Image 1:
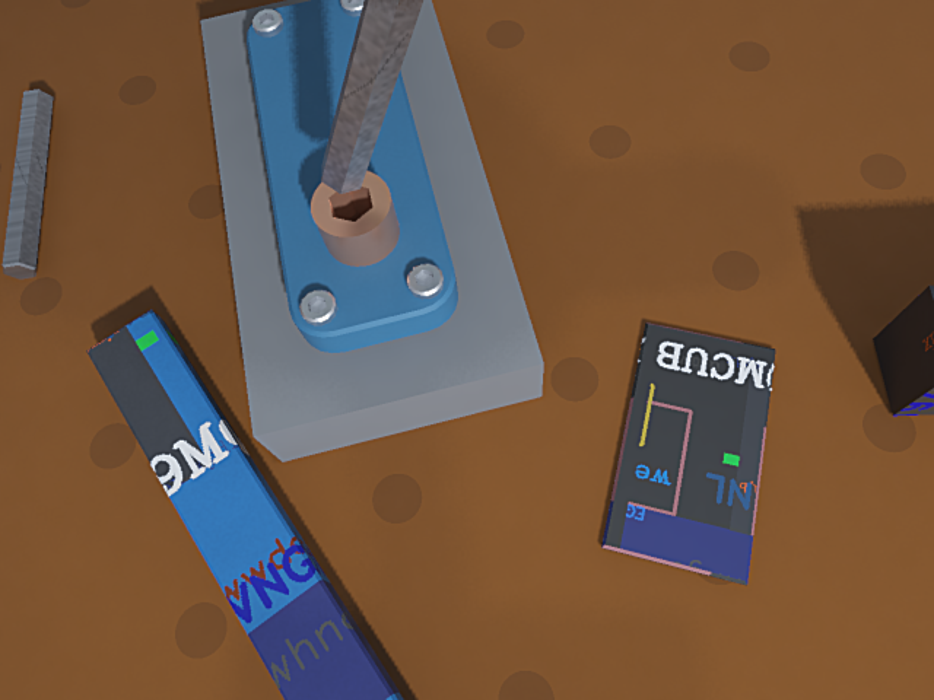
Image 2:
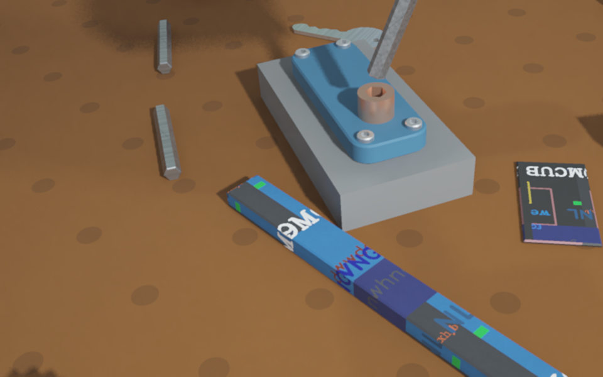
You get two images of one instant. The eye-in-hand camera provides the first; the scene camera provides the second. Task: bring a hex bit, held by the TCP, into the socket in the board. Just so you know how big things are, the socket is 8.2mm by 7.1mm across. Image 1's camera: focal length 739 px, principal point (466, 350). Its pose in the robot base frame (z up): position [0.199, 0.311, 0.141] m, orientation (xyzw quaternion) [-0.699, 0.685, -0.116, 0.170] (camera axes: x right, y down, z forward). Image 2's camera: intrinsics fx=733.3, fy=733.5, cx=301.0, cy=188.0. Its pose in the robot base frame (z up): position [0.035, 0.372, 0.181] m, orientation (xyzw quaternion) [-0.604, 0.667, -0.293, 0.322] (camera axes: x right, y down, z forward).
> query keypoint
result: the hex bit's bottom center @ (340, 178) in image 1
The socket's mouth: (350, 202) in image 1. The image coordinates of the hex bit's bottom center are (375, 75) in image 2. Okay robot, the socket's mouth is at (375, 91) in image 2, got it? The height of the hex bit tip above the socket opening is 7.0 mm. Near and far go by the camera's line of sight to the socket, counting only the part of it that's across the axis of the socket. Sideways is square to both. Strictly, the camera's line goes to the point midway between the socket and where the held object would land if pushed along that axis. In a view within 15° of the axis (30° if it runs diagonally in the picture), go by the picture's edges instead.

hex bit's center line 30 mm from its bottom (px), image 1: (384, 29)
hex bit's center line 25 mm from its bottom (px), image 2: (401, 12)
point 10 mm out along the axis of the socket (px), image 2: (375, 68)
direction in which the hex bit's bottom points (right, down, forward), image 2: [-0.32, 0.81, 0.49]
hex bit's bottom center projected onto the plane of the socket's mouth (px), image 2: (375, 91)
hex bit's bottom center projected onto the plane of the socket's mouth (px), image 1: (350, 203)
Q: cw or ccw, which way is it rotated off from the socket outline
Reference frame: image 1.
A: cw
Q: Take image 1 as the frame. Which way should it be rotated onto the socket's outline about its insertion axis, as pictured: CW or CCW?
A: CCW
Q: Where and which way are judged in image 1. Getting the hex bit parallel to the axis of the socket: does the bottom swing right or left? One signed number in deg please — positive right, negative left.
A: 24
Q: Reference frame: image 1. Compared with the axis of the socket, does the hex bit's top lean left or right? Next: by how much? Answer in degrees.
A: right, 24°
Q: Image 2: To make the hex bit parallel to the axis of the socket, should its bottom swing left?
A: no
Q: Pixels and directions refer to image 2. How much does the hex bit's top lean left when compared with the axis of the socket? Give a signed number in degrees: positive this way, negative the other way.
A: -22
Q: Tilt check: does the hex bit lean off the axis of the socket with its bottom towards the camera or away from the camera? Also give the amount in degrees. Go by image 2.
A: towards, 9°
